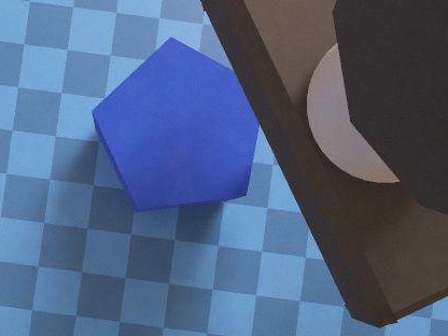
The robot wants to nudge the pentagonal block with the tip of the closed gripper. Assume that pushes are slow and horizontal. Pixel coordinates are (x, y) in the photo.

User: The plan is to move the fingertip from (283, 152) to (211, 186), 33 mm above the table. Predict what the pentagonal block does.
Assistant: It slides, and turns clockwise by about 25° (seen from above).
